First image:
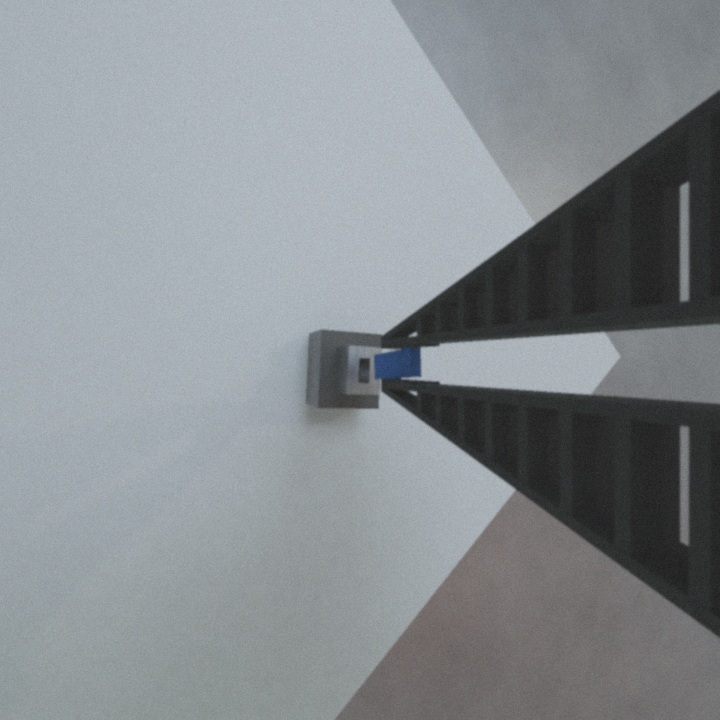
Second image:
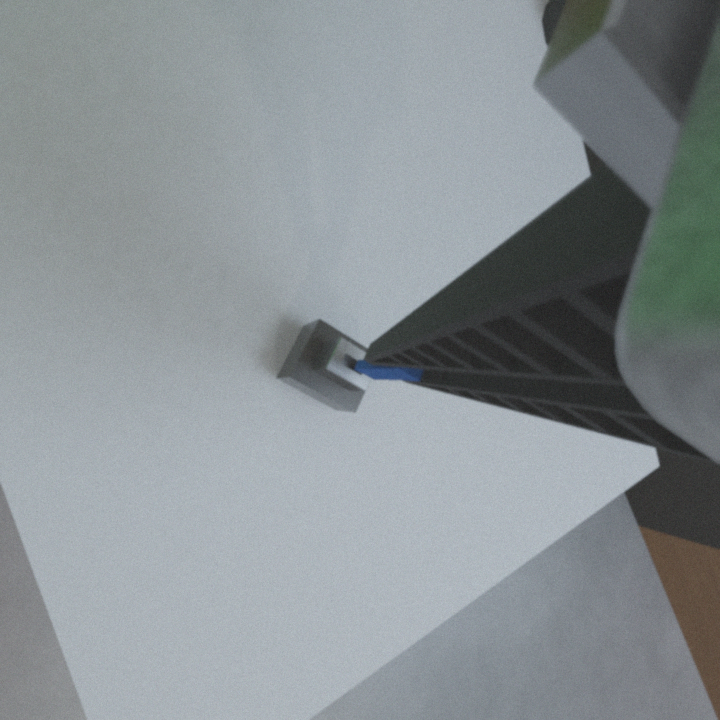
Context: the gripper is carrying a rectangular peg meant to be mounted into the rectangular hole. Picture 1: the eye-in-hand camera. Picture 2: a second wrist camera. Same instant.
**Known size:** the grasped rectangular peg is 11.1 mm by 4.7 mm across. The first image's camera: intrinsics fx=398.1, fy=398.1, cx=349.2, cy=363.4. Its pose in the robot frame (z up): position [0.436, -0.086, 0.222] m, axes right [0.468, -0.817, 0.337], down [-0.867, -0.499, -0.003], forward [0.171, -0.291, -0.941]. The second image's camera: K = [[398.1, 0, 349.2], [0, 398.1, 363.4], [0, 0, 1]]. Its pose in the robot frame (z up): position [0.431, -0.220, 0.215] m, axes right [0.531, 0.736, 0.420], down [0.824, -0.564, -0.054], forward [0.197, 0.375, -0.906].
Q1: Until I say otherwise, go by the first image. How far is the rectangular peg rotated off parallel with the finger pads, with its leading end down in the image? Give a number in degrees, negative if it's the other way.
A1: +3
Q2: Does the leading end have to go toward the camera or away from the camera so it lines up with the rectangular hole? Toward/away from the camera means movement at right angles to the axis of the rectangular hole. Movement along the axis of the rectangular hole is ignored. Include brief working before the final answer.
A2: The first image: leading end at (378, 366), rectangular hole at (364, 370)
The second image: leading end at (366, 369), rectangular hole at (353, 364)
Let g be the gap along the axis, d the offset away from the first image's camera, and s the offset downward in the first image
s ≈ -1.9 mm
In the first image it looks 6.6 mm out along the axis: 0.37 g + 0.93 d + 0.01 s = 6.6
In the second image it looks 5.3 mm out along the axis: 0.43 g - 0.5 d - 0.75 s = 5.3
Solving: g = 11.8 mm, d = 2.4 mm
=> Toward
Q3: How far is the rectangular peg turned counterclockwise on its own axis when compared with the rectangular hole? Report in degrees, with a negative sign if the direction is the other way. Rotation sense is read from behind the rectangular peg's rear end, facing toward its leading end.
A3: +3
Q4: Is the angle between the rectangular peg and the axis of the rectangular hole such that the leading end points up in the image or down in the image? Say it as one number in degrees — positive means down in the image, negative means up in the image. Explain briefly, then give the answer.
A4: Leading end at (378, 366)
30 mm back along its center line: (411, 362)
If it were straight, that would be at (410, 367)
The difference has a component of 4.4 px up in the image
At about 2.62 px/mm, that's 4.4 / 2.62 = 1.7 mm
Its rear end leans asin(1.7 / 30) = 3° that way, so its leading end points down in the image
=> +3
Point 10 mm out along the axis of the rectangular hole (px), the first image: (372, 370)
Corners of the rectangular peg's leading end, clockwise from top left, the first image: (373, 354), (383, 354), (384, 379), (374, 379)
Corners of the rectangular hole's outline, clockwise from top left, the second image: (345, 353), (366, 365), (361, 375), (340, 363)
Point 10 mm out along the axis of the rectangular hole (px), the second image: (363, 363)
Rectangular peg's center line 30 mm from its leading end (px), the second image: (405, 369)
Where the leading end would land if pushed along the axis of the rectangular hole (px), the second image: (354, 370)
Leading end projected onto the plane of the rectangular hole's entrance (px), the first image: (369, 366)
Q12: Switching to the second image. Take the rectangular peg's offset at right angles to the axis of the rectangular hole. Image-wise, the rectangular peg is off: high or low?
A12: Low
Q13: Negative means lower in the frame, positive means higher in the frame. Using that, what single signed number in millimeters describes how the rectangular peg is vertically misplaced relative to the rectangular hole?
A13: -3.0 mm
